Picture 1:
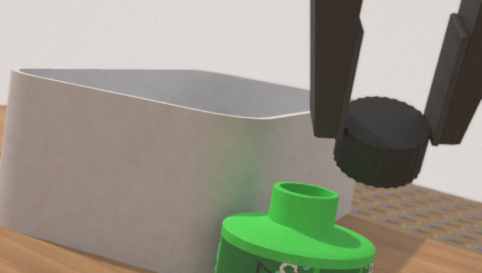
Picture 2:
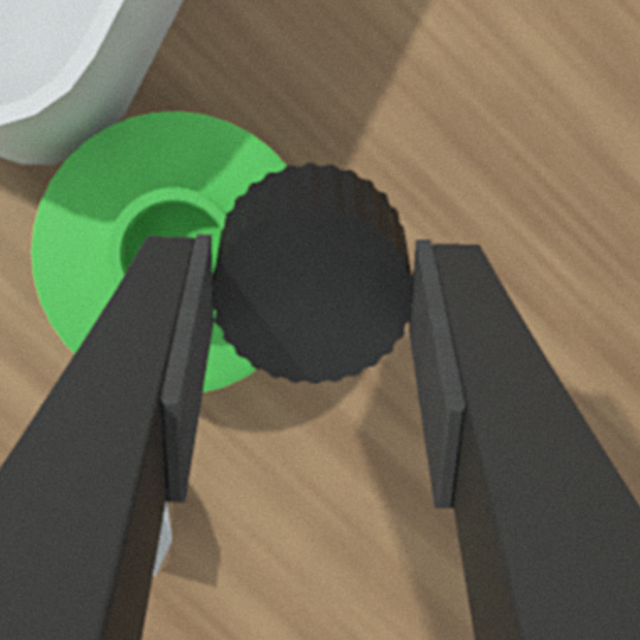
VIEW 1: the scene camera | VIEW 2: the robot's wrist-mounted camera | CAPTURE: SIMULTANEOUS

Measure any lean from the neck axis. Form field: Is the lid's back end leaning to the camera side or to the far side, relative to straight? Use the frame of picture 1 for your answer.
The back end leans 29° to the camera side.

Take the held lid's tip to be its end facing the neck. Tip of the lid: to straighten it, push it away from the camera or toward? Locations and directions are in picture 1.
Toward

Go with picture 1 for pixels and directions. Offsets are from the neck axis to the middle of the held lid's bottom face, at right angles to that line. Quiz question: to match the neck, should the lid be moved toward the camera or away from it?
Toward it

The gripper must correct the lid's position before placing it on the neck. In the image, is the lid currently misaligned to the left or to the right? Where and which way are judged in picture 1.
To the right
